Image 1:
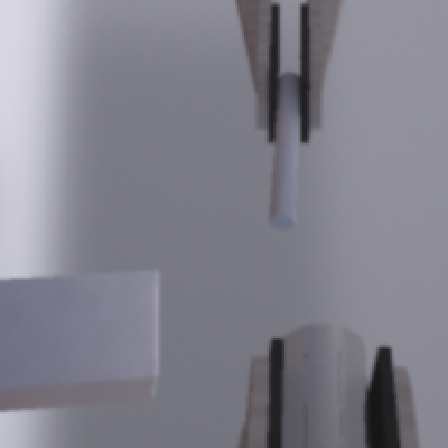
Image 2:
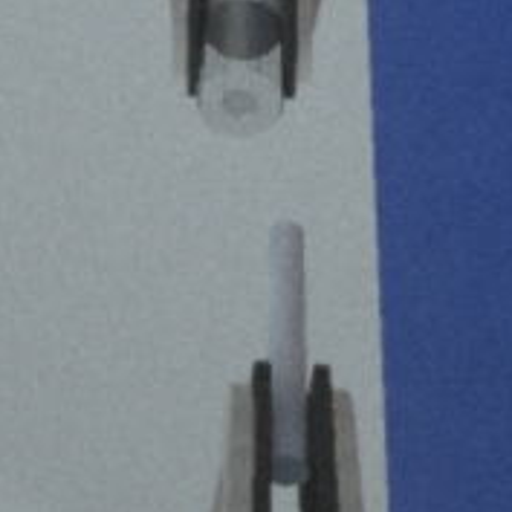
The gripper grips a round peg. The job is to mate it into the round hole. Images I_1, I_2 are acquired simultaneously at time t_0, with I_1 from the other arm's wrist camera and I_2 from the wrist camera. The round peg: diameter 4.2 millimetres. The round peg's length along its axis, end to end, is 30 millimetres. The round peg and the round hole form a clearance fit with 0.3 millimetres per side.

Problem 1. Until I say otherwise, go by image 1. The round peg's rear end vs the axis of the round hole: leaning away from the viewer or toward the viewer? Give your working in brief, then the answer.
Tip at (282, 222)
30 mm back along its center line: (290, 81)
If it were straight, that would be at (286, 93)
The difference has a component of 12.0 px toward the viewer
At about 3.96 px/mm, that's 12.0 / 3.96 = 3.0 mm
Its rear end leans asin(3.0 / 30) = 6° that way, so its tip points away from the viewer
So: toward
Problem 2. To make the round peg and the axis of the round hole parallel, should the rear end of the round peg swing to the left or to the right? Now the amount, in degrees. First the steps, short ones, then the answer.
Tip at (282, 222)
30 mm back along its center line: (290, 81)
If it were straight, that would be at (286, 93)
The difference has a component of 3.8 px to the right
At about 5.24 px/mm, that's 3.8 / 5.24 = 0.7 mm
Its rear end leans asin(0.7 / 30) = 1° that way, so its tip points to the left
So: 1 degree left
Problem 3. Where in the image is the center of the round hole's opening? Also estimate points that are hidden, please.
(322, 350)
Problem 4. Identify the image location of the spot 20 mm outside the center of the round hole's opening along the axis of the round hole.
(320, 230)
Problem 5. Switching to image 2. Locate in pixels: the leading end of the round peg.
(286, 234)
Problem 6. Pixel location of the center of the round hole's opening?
(240, 104)
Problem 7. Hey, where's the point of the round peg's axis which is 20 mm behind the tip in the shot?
(286, 376)
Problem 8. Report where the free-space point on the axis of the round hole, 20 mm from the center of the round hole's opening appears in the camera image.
(236, 221)
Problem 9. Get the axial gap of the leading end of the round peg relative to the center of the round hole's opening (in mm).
21.3
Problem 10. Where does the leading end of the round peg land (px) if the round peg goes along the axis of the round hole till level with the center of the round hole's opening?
(284, 108)
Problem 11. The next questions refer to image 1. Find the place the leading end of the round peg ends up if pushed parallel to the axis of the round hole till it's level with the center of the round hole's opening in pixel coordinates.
(278, 349)
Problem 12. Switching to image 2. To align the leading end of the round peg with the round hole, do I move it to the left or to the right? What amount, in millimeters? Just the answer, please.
6.1 mm left
